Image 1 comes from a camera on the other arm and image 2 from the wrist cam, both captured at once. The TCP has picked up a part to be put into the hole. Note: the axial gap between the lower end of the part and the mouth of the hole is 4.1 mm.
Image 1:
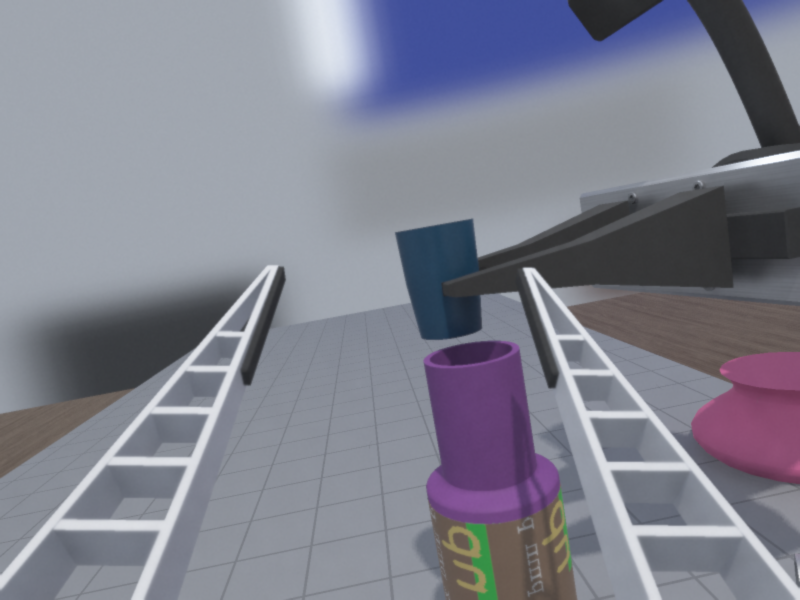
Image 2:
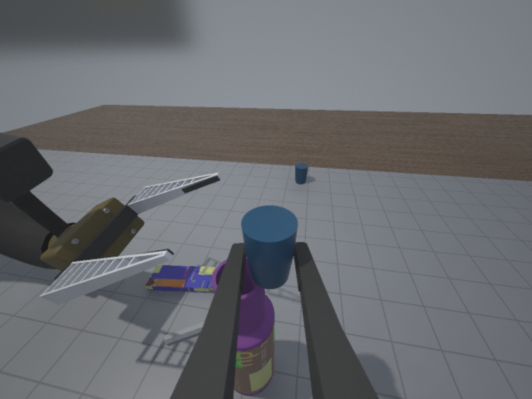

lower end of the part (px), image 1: (451, 332)
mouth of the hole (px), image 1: (470, 353)
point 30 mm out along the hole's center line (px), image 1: (455, 259)
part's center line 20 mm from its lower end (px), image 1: (442, 275)
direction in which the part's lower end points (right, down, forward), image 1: [0.17, 0.98, 0.13]
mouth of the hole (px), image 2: (238, 275)
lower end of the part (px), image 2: (270, 272)
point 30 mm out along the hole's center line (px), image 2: (233, 238)
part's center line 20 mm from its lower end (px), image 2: (269, 247)
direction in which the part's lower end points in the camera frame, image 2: [0.02, 0.83, 0.56]
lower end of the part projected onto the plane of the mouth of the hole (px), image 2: (270, 277)
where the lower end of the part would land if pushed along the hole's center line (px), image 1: (453, 343)
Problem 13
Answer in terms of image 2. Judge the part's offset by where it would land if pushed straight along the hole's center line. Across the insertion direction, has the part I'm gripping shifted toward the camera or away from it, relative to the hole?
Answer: It has shifted toward the camera.
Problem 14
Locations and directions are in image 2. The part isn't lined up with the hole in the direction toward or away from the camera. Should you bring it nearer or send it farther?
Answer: Farther
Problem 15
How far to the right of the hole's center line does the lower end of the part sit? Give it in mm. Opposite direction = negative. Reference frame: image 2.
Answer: 18
